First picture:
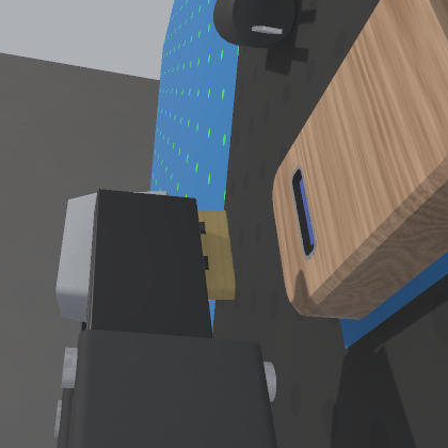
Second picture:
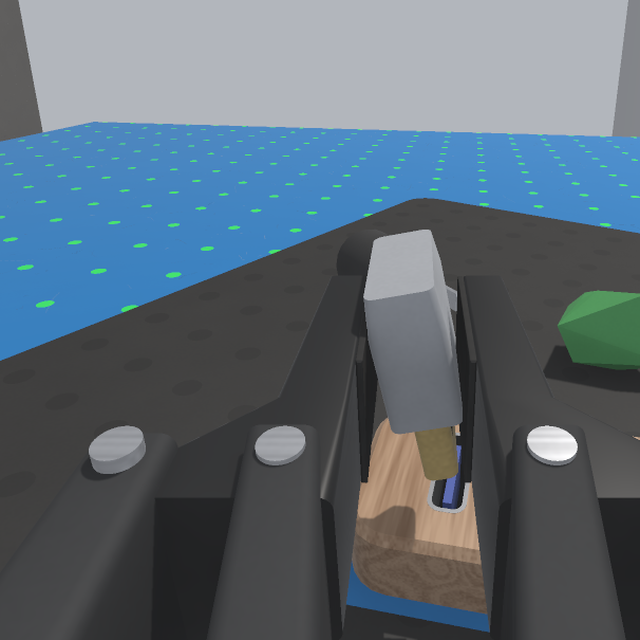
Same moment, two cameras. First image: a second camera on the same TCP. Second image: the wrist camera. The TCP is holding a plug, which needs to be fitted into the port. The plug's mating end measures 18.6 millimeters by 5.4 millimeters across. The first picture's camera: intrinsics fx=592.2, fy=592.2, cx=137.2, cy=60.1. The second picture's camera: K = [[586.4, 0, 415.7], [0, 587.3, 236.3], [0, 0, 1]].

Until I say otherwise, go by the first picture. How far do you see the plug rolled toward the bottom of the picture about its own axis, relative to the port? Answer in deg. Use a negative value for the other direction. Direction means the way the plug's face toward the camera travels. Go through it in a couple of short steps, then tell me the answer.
Across its leading end, its midline runs from (225, 215) to (235, 295)
Matched to the port, that would run from (226, 210) to (234, 299)
So it's rolled about 11° toward the top of the picture
Answer: -11
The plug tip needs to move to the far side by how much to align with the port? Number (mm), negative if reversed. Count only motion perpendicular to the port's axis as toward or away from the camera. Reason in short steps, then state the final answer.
The first picture: leading end at (230, 252), port at (302, 210)
The second picture: leading end at (440, 438), port at (452, 469)
Let g be the gap along the axis, d the offset away from the first picture's camera, and s the offset downward in the first picture
s ≈ 9.6 mm
In the first picture it looks 13.9 mm out along the axis: 0.93 g + 0.37 d - 0.01 s = 13.9
In the second picture it looks -2.3 mm across the axis (right is positive): -0.84 d - 0.55 s = -2.3
Solving: g = 16.5 mm, d = -3.5 mm
Answer: +3.5
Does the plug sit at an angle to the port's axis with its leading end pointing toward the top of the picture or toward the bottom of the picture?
Up
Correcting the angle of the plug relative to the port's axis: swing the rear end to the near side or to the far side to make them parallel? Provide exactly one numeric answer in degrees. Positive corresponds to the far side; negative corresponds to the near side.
-10
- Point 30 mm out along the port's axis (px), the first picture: (164, 199)
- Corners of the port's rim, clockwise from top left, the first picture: (300, 165), (315, 247), (305, 258), (291, 178)
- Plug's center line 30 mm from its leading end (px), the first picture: (82, 254)
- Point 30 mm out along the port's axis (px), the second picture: (456, 338)
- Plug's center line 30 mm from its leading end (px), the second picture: (405, 281)
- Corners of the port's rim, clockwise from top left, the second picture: (445, 433), (472, 437), (461, 510), (430, 506)
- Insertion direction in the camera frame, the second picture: [0.00, 0.92, 0.40]
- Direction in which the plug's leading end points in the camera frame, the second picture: [0.19, 0.91, 0.36]
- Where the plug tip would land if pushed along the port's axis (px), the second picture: (438, 510)
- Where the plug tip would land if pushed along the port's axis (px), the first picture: (309, 258)
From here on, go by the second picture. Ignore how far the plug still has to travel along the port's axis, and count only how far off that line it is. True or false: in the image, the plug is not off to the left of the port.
False
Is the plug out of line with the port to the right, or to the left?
left
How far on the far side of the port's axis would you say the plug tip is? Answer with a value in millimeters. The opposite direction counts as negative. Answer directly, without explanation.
-9.9
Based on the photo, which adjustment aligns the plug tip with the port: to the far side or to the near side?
Far side
